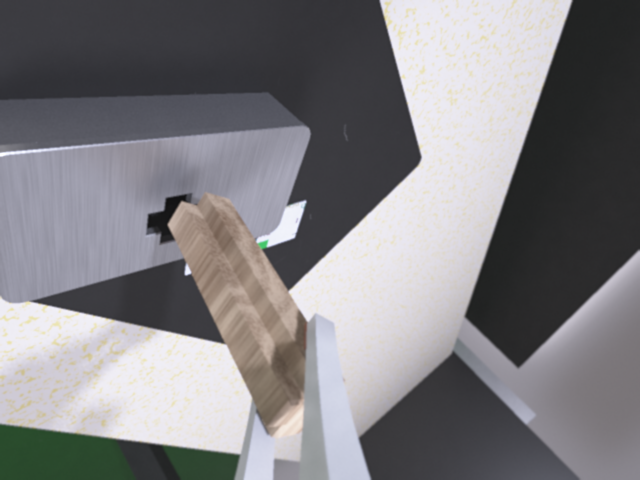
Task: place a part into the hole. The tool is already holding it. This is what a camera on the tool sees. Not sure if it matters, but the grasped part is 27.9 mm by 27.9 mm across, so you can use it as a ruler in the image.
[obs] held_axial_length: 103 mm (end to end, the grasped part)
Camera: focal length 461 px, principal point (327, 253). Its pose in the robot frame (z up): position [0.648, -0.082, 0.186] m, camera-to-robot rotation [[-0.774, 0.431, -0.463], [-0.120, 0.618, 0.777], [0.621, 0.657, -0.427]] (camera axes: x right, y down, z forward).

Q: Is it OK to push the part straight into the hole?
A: No. Tilt the part's tail end 7° right and 8° away from the camera, pivoting on its tip. Twist it 21° counterclockwise, as seen from its tail end. Shift the part 9.3 mm left and 7.3 mm away from the camera. Then push it straight in.
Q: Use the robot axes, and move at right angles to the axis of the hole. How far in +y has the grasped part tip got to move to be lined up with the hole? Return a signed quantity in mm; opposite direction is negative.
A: 9.9
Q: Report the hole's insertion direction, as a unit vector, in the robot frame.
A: [0.00, 0.00, -1.00]
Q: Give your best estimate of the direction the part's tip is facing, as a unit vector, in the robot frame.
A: [-0.16, 0.09, -0.98]
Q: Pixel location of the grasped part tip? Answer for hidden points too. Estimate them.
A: (201, 218)
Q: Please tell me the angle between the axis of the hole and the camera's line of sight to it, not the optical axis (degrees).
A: 50°
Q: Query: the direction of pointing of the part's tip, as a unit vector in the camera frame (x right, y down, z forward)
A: [-0.50, -0.66, 0.56]
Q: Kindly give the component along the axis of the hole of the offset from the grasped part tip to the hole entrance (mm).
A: 13.8 mm
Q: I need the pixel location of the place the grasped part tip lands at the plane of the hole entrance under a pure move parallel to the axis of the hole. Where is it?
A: (186, 199)
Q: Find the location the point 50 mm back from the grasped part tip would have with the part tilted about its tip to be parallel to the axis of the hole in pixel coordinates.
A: (263, 294)
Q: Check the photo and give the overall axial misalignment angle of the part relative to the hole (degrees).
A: 11°
